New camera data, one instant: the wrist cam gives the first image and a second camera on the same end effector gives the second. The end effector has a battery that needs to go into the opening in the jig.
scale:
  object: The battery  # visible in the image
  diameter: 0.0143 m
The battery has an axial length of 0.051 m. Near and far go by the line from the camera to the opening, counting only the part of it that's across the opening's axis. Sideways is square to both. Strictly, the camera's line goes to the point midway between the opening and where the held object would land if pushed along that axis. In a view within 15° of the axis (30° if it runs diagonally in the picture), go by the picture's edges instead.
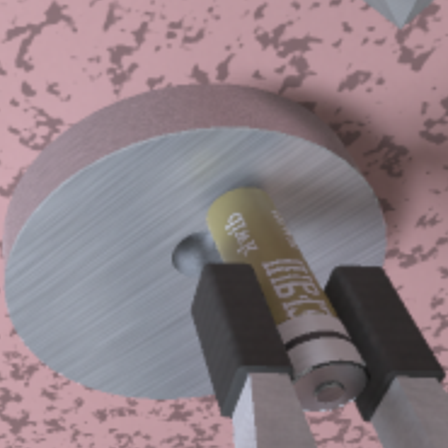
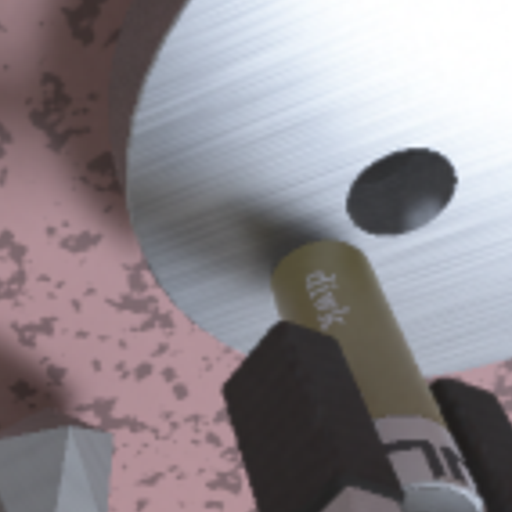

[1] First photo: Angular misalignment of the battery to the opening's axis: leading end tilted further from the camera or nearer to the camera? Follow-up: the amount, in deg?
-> Nearer, 2°
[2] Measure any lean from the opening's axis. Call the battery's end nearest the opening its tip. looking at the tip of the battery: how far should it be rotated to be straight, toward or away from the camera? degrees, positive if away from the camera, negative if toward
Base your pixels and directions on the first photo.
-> +2°
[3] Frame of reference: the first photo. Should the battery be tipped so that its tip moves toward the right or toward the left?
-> Its tip should move toward the right.
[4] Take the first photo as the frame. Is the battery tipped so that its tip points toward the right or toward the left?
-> Its tip points toward the left.
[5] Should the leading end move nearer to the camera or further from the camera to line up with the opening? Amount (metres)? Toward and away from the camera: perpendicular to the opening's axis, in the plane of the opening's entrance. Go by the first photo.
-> Further, 0.0121 m
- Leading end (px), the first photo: (238, 212)
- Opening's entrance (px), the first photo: (203, 254)
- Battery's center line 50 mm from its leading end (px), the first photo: (327, 388)
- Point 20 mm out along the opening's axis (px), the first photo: (223, 314)
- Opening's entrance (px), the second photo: (401, 193)
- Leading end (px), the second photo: (320, 278)
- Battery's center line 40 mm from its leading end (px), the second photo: (394, 466)
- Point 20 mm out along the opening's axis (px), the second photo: (452, 276)
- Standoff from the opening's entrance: 0.0031 m
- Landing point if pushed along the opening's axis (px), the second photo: (314, 266)
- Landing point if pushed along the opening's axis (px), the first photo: (235, 203)
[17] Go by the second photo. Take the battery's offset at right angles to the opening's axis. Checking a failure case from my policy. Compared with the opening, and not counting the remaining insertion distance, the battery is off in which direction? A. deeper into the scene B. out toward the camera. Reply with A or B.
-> A
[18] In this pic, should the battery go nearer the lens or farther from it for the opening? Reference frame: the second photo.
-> Nearer
